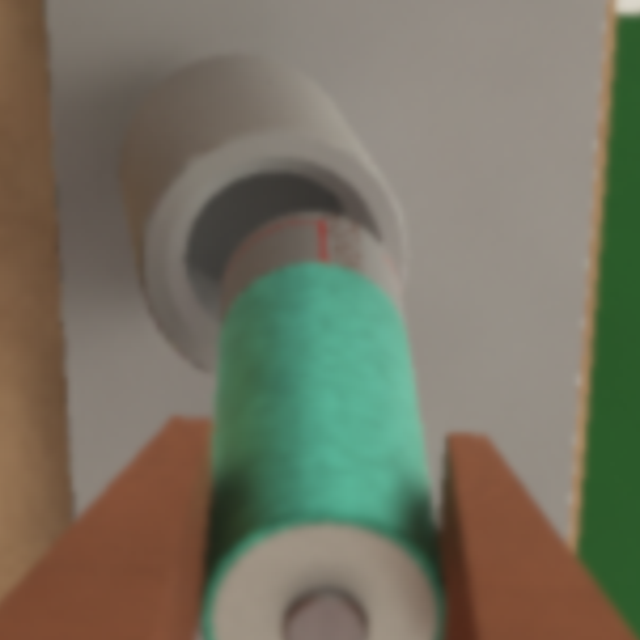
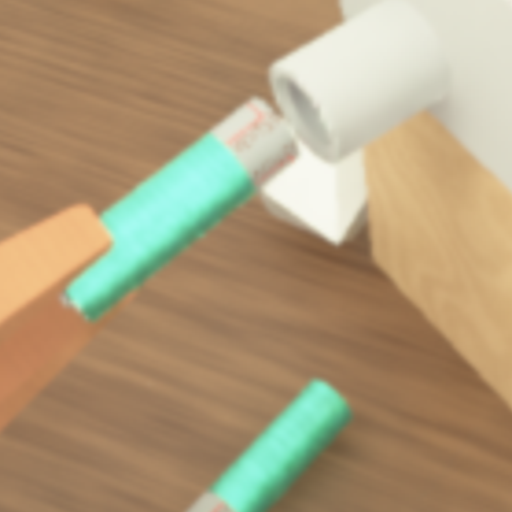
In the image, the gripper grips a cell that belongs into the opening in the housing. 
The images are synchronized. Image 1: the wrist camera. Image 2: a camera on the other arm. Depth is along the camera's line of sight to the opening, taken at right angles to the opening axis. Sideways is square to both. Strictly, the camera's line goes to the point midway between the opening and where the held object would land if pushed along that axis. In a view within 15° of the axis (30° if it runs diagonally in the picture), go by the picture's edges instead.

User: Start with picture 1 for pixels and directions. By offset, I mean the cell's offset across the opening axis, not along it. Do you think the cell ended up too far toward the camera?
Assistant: No

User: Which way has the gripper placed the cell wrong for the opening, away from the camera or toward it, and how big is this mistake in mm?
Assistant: Away from the camera, 1.5 mm.

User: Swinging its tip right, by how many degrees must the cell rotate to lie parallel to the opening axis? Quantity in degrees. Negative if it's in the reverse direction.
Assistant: -8

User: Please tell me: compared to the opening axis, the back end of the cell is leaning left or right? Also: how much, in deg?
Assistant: Left, 8°

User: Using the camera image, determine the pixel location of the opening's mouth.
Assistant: (275, 263)

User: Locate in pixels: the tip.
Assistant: (310, 295)

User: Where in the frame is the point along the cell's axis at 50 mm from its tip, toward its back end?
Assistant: (325, 622)

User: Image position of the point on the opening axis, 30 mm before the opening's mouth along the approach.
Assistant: (332, 398)

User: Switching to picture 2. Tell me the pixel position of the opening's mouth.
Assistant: (303, 115)

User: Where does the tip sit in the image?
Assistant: (278, 127)

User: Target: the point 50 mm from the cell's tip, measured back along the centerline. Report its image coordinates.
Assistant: (65, 294)

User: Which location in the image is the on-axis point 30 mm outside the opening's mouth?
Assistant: (172, 195)

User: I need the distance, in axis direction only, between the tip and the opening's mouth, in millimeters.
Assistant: 6.2 mm

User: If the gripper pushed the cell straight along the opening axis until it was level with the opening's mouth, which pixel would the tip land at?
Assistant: (304, 111)

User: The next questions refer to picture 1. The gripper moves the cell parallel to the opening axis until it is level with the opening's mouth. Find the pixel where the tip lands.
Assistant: (300, 271)
